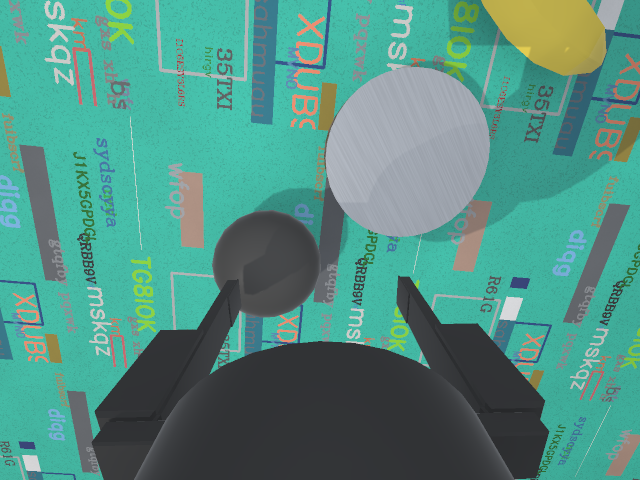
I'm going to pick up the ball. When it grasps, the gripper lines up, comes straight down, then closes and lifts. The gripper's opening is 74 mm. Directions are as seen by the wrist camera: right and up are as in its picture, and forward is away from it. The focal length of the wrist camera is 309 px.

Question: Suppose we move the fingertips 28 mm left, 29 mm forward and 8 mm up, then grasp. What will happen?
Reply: It's held firmly, and lifts cleanly.

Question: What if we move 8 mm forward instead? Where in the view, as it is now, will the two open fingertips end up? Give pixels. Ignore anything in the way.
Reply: (244, 290) and (393, 286)

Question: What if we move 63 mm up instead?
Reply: (240, 158) and (397, 155)

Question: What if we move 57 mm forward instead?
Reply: (262, 277) and (375, 275)

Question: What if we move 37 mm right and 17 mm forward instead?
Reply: (319, 287) and (460, 284)

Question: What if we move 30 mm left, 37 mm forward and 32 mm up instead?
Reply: (204, 228) and (330, 225)

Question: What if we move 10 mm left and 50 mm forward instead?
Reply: (244, 279) and (361, 276)

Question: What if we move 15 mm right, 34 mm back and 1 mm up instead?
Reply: (258, 306) and (461, 302)
